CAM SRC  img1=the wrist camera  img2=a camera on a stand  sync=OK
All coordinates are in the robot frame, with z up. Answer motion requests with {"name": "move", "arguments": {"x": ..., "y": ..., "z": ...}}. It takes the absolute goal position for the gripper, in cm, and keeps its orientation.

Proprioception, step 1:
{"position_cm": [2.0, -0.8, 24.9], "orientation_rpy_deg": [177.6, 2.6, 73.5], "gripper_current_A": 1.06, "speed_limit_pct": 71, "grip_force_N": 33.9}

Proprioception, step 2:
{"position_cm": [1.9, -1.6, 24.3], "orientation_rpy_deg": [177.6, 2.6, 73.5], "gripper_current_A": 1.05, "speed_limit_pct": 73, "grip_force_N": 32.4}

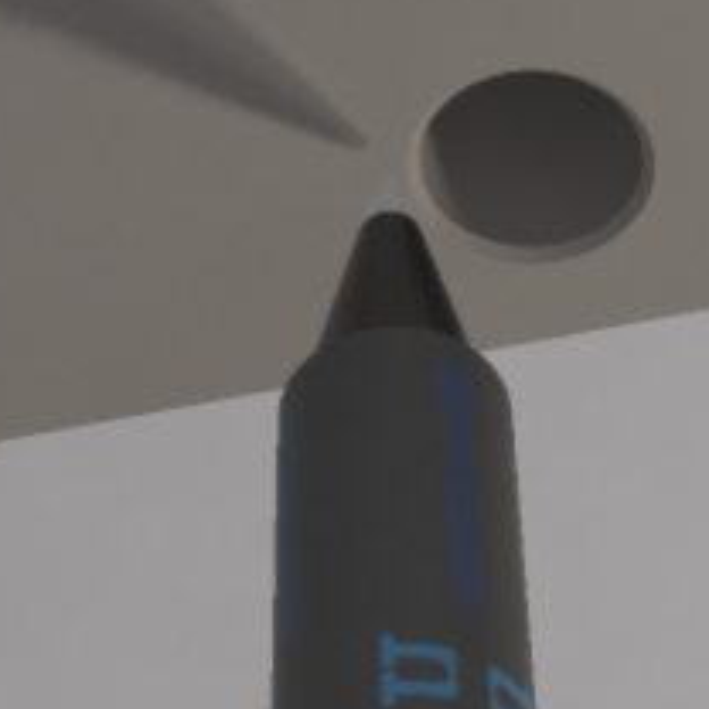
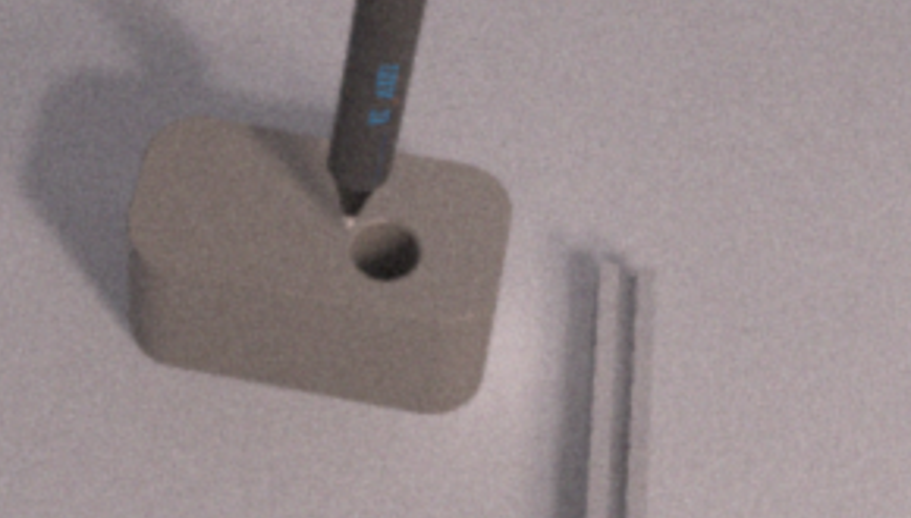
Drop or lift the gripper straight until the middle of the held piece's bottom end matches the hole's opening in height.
{"name": "move", "arguments": {"x": 1.9, "y": -1.6, "z": 24.1}}
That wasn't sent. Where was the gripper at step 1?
[2.0, -0.8, 24.9]
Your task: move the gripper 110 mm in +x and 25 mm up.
{"name": "move", "arguments": {"x": 12.9, "y": -1.6, "z": 26.8}}
